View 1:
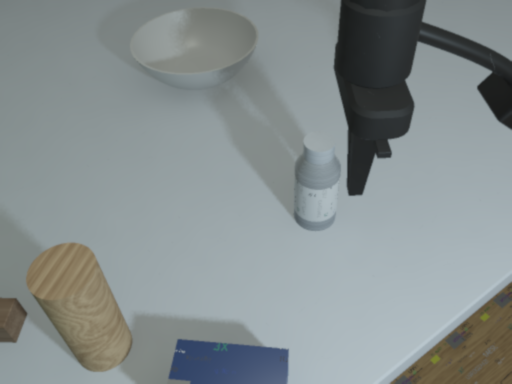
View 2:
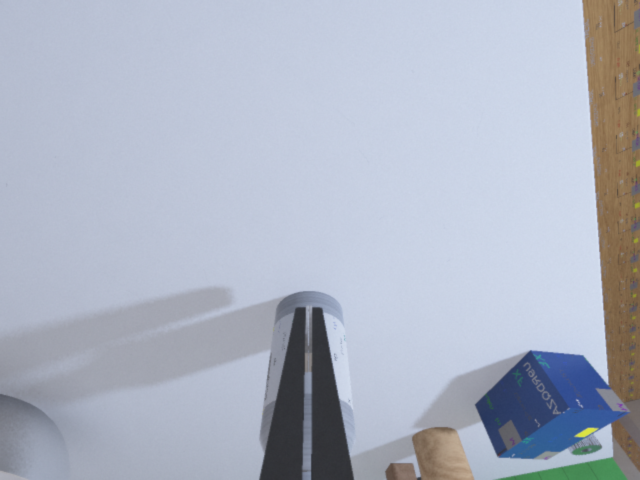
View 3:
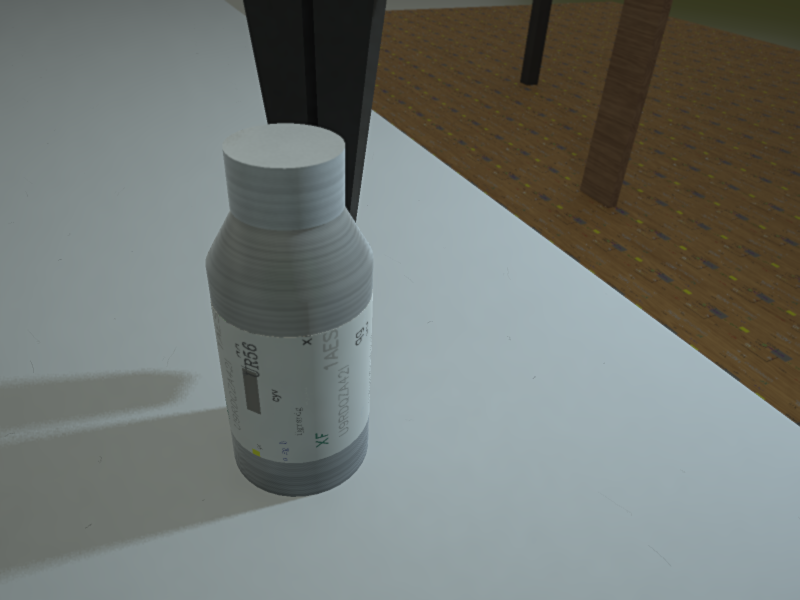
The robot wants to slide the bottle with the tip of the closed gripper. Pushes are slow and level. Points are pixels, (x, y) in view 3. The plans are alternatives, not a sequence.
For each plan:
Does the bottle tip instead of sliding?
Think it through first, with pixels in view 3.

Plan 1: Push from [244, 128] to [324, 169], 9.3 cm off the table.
Center of mass: [295, 334]
The push is 9.3 cm up, and the edge of the base is 2.1 cm past the center of mass.
Tipping takes table friction over about 0.2, and most tables have more.
Answer: Yes

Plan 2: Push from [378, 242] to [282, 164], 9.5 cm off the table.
Center of mass: [295, 334]
The push is 9.5 cm up, and the edge of the base is 2.1 cm past the center of mass.
Tipping takes table friction over about 0.2, and most tables have more.
Answer: Yes
